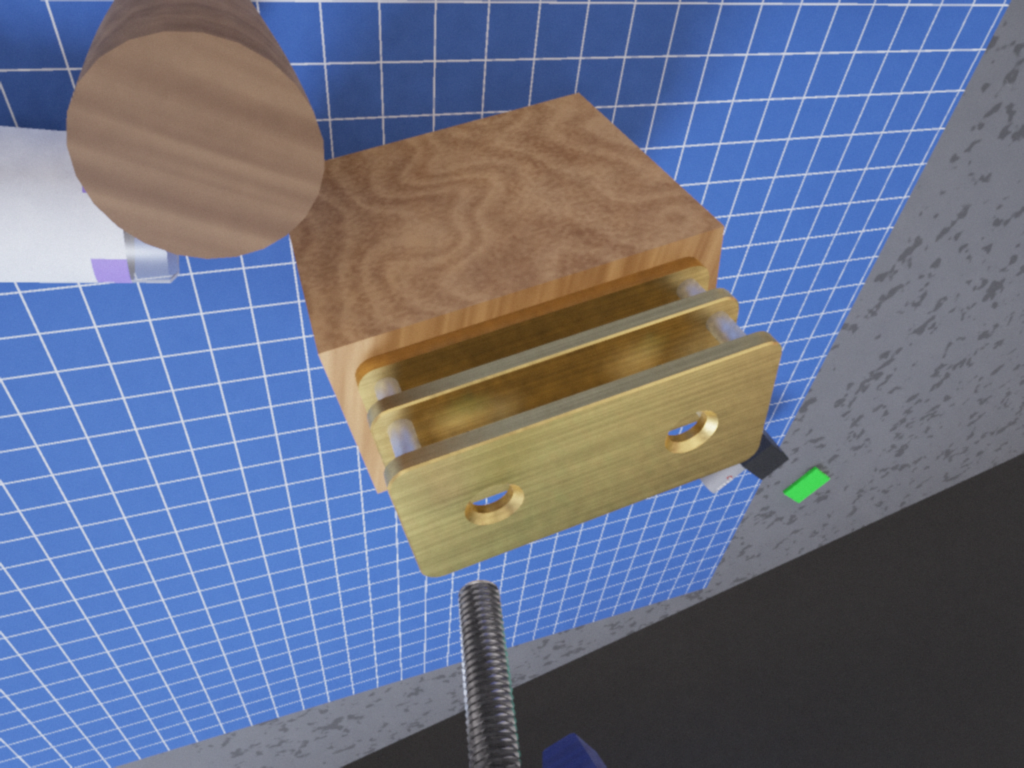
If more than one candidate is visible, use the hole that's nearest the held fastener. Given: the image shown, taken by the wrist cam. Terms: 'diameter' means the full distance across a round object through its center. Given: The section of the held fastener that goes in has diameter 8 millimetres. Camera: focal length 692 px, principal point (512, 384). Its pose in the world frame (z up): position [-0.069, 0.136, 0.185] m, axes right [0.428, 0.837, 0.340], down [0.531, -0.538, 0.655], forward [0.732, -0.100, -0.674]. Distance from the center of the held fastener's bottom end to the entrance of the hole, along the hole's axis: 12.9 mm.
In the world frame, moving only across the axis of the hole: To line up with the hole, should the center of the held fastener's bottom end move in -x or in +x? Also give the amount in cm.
-x, 0.3 cm
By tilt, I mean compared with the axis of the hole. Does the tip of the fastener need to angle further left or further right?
Further left
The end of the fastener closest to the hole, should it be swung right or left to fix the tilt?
It should be swung left.
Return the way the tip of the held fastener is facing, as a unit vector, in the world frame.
[0.23, 0.14, -0.96]
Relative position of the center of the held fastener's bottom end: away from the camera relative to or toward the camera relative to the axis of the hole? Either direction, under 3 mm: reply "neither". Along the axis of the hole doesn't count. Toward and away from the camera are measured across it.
away
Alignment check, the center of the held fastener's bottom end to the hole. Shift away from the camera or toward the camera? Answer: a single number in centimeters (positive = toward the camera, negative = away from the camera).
0.6
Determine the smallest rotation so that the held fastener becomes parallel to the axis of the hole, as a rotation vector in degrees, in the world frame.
[-8, 13, 0]
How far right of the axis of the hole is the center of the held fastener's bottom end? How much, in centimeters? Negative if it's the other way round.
-0.9
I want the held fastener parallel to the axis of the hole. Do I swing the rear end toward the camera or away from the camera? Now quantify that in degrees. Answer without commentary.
away, 10°
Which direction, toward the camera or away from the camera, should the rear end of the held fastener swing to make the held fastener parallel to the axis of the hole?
away
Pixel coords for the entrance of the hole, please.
(494, 504)
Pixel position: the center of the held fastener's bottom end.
(478, 592)
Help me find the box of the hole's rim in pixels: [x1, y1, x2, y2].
[472, 489, 516, 519]
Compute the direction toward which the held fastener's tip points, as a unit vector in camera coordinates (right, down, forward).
[-0.12, -0.58, 0.80]
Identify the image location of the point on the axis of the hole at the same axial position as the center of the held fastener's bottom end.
(517, 559)
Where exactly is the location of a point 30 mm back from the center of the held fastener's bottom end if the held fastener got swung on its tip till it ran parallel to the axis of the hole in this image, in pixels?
(537, 756)
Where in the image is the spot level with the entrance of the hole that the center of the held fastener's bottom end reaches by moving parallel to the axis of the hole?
(458, 536)
